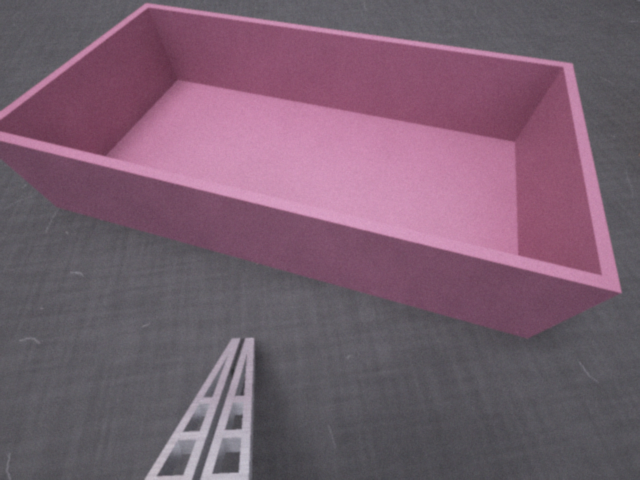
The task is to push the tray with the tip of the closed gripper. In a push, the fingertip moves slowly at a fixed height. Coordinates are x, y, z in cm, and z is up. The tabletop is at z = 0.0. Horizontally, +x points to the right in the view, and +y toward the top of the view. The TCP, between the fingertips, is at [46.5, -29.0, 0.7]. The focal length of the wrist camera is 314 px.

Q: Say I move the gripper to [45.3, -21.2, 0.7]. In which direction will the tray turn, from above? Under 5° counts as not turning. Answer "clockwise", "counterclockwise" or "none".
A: clockwise

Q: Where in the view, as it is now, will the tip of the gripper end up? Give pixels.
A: [240, 180]
